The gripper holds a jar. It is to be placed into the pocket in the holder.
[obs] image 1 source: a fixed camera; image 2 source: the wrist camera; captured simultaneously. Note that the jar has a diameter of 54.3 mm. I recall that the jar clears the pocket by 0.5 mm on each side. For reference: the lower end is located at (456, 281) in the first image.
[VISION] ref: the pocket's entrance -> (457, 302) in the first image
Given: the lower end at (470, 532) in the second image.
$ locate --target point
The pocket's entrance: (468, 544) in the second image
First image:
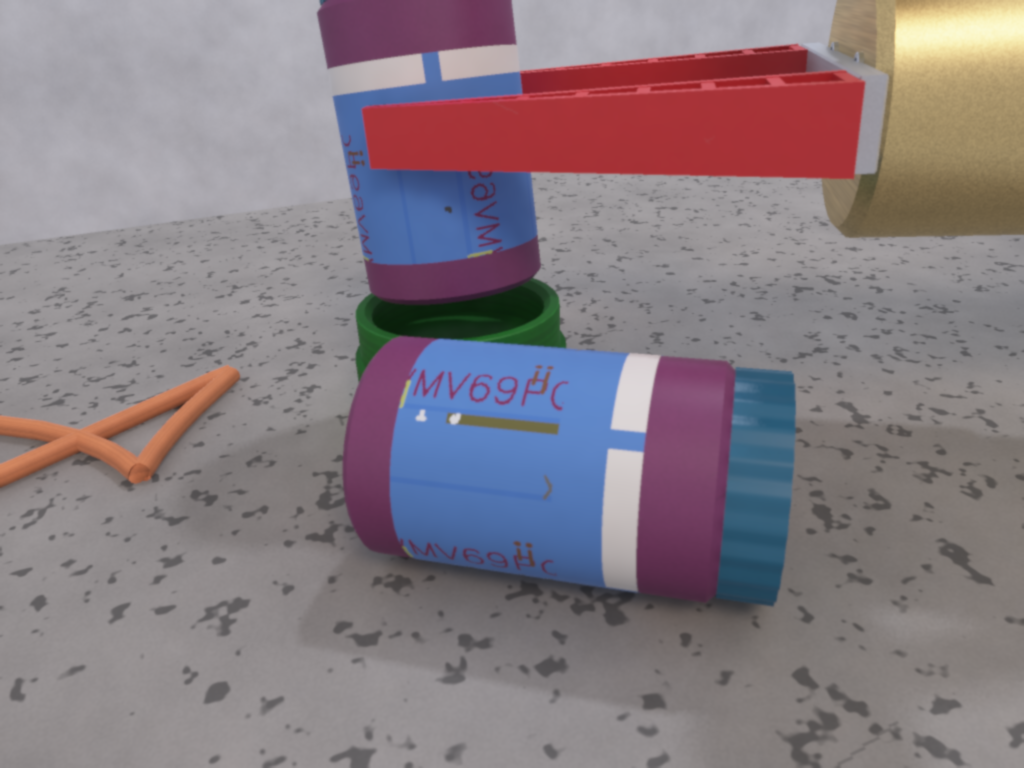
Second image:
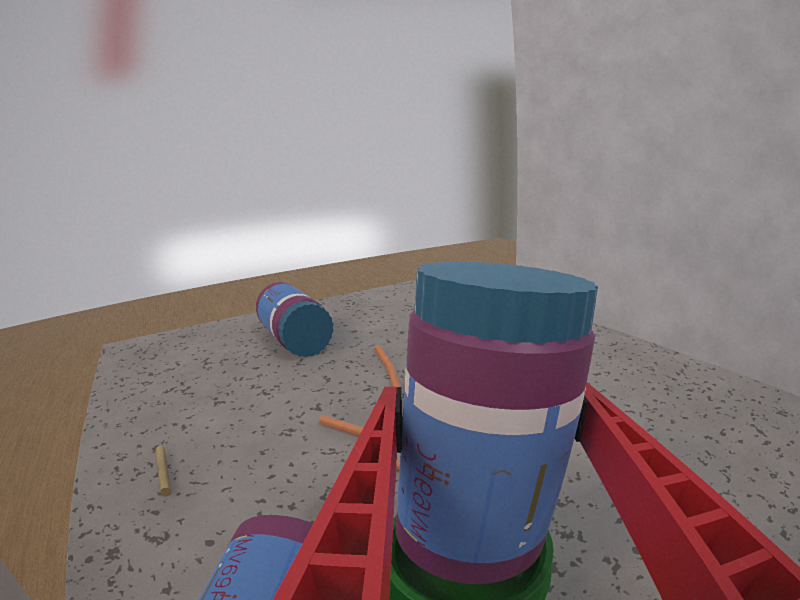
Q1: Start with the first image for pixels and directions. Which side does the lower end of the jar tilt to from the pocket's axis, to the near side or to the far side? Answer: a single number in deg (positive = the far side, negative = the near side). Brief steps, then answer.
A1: If it were straight, the jar would be seen about 71° from end-on
It's seen about 77° from end-on
Its back end leans 77 - 71 = 6° to the far side, so its lower end points to the near side
=> -6
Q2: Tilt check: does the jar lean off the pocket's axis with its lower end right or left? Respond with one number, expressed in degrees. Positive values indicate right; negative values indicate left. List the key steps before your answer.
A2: Lower end at (456, 281)
50 mm back along its center line: (431, 115)
If it were straight, that would be at (443, 116)
The difference has a component of 12.0 px left
At about 3.45 px/mm, that's 12.0 / 3.45 = 3.5 mm
Its back end leans asin(3.5 / 50) = 4° that way, so its lower end points right
=> 4
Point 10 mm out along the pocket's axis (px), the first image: (455, 272)
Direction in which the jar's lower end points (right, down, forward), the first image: [0.12, 0.93, 0.36]
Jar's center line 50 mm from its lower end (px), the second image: (490, 415)
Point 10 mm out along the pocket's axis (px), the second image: (470, 527)
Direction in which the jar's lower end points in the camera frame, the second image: [-0.06, 0.98, 0.21]
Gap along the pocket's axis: 6.9 mm
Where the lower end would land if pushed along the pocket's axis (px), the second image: (468, 544)
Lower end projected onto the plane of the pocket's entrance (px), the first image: (458, 302)
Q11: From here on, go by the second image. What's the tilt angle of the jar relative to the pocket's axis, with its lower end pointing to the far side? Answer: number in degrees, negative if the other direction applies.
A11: -6
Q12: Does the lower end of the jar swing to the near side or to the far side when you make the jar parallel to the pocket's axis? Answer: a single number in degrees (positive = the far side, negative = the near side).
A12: 6
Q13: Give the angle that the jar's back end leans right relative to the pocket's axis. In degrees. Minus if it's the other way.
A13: 4
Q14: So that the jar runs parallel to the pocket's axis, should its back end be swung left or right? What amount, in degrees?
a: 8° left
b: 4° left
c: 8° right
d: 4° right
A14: b
